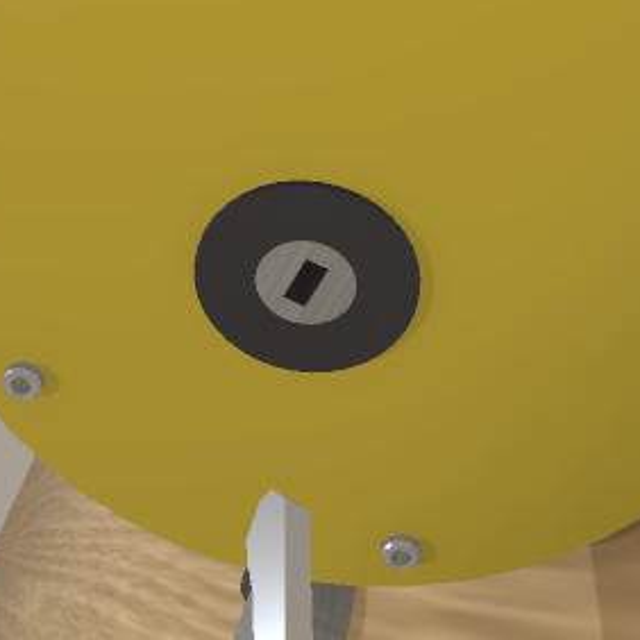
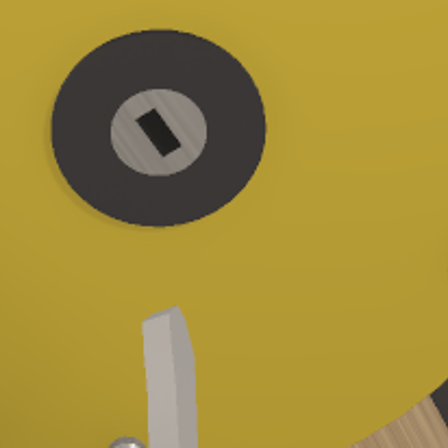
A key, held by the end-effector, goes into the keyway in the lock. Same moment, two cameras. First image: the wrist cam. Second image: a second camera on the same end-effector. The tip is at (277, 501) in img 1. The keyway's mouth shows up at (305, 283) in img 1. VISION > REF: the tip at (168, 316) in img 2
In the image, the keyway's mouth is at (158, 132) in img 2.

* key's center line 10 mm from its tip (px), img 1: (276, 587)
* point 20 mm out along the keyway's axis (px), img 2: (162, 220)
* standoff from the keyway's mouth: 35.0 mm
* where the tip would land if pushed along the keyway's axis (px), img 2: (160, 140)
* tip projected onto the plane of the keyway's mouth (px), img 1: (313, 278)

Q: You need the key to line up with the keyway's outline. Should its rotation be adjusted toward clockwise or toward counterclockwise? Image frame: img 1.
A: It should be adjusted toward counterclockwise.

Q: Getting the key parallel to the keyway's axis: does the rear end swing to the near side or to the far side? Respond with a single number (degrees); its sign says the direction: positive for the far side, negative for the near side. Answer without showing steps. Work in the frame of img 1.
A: 3

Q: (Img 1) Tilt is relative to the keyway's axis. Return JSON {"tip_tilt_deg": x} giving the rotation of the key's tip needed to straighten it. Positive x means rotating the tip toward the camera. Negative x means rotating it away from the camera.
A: {"tip_tilt_deg": 3}

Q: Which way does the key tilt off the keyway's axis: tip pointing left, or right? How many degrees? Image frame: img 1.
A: 6° left

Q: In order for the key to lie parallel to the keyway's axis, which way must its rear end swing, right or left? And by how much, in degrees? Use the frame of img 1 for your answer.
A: 6° left

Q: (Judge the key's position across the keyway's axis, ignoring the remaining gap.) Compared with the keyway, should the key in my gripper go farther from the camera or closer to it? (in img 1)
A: It should go farther from the camera.

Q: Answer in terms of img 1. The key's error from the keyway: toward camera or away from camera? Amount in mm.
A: Toward camera, 0.9 mm.

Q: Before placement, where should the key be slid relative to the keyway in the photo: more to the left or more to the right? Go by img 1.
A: It should be slid more to the left.

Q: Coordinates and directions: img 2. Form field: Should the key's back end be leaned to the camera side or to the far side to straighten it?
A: The back end should be leaned 7° to the camera side.

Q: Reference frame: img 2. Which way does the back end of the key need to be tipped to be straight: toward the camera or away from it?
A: The back end needs to be tipped toward the camera.
